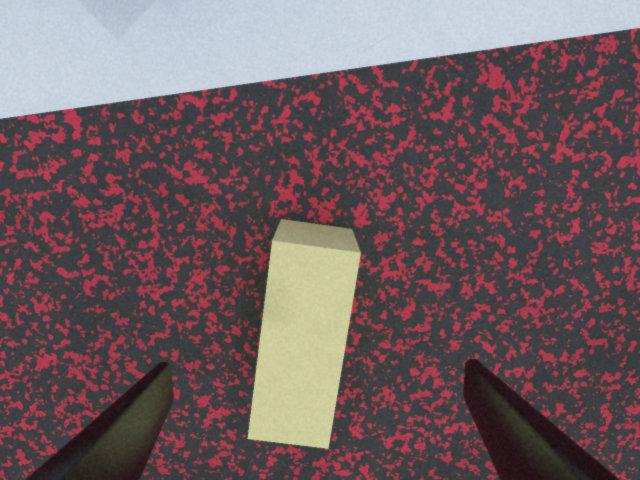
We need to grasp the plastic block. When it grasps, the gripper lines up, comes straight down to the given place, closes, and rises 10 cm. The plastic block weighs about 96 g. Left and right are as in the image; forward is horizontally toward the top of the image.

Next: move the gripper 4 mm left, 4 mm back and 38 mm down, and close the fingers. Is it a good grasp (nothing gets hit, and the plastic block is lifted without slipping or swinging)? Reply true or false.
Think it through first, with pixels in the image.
Open fingertips: (191, 339) and (423, 337)
Their height above the table: 34 mm
Way in: clear.
The fingers overlap it by 9 mm from their tips.
Width at the pads: 33 mm
Once gripped, the pads press on it about 5° from head-on.
Weight: about 96 g
Center of mass: (303, 326), 0 mm horizontally from the middle of where it's gripped
The pads can hold that.
Answer: true

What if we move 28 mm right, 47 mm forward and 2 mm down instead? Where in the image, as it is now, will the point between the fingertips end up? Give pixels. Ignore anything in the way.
(413, 227)

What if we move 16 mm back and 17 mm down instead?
(318, 397)

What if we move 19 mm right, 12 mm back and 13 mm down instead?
(375, 392)

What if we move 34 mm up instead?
(319, 450)

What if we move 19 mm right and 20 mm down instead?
(372, 351)

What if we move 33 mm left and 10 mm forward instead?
(209, 348)

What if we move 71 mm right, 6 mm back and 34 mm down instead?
(504, 348)
